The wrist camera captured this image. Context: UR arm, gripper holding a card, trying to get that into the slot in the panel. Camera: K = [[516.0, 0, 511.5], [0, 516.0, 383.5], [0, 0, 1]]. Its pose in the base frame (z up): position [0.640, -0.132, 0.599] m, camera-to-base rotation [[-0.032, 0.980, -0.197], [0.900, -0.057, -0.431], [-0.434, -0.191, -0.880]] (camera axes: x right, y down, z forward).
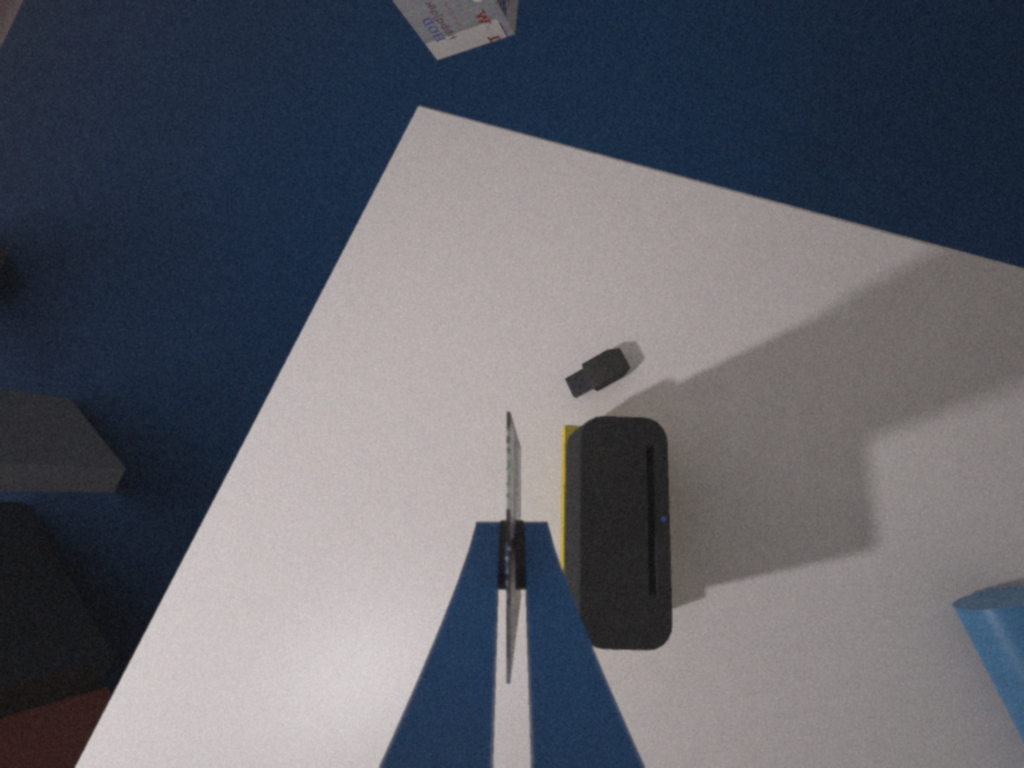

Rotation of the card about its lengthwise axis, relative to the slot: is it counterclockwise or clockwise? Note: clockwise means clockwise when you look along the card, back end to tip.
Counterclockwise

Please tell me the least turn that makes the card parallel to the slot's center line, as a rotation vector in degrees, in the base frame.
[-4, 0, 0]

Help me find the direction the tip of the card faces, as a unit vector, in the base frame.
[0.01, -0.40, -0.92]

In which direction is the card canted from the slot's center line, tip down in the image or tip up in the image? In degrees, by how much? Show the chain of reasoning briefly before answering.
Tip at (519, 519)
50 mm back along its center line: (514, 528)
If it were straight, that would be at (527, 530)
The difference has a component of 2.0 px up in the image
At about 3.77 px/mm, that's 2.0 / 3.77 = 0.5 mm
Its back end leans asin(0.5 / 50) = 1° that way, so its tip points down in the image
Answer: Down, 1 degree

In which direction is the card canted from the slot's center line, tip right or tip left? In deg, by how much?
Right, 4 degrees

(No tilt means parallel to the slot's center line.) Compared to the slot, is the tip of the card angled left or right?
Right.

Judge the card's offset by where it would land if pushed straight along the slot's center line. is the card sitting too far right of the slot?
no

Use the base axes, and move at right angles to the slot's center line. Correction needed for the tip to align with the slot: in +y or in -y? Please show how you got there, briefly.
Move right ≈ 51.1 mm, along [-0.03, 0.89, -0.46]
Move down in the image ≈ 0.1 mm, along [1.00, 0.03, -0.01]
y: 51.1 × 0.89 + 0.1 × 0.03 = 45.5 mm
Answer: +y

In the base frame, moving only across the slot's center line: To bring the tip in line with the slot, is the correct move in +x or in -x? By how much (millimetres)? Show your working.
Move right ≈ 51.1 mm, along [-0.03, 0.89, -0.46]
Move down in the image ≈ 0.1 mm, along [1.00, 0.03, -0.01]
x: 51.1 × -0.03 + 0.1 × 1.0 = -1.4 mm
Answer: -x, 1.4 mm

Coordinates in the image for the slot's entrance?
(651, 518)

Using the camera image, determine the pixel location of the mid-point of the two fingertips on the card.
(511, 530)

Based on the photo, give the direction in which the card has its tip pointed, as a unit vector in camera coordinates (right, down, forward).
[0.04, 0.21, 0.98]

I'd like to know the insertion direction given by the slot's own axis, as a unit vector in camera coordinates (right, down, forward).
[-0.03, 0.20, 0.98]

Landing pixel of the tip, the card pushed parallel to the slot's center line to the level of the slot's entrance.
(519, 518)
